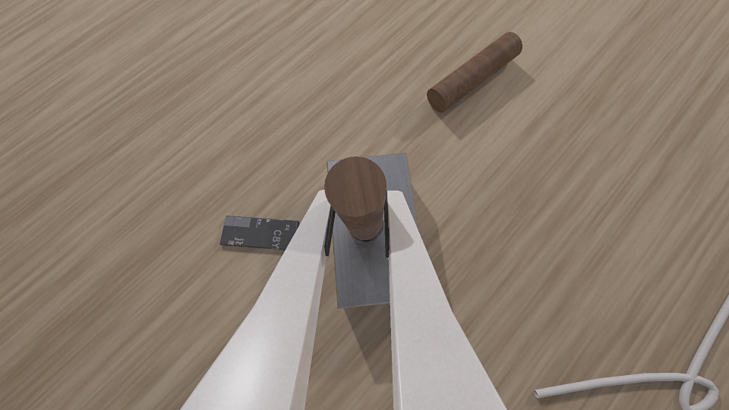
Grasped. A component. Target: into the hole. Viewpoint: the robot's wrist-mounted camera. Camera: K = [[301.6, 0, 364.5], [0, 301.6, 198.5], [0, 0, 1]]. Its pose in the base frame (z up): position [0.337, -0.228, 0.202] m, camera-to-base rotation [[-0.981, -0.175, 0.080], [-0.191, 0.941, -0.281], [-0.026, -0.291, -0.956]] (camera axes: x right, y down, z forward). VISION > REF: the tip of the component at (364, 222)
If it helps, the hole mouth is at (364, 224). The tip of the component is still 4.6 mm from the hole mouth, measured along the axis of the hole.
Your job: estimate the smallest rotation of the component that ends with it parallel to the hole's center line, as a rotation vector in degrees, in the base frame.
[4, 0, 0]
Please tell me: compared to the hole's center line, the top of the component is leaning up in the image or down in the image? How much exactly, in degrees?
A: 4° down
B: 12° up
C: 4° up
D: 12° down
A
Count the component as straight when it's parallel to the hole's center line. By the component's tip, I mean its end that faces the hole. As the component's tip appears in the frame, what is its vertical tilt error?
Tip tilted up
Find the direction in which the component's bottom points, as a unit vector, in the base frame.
[0.00, -0.07, -1.00]
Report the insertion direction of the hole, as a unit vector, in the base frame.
[0.00, 0.00, -1.00]
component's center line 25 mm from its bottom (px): (362, 215)
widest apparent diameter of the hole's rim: 34 px
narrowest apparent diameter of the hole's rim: 33 px
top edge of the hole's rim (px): (364, 208)
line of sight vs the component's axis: 9°
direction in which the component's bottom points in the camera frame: [0.04, 0.22, 0.97]
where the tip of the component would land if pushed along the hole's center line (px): (365, 224)
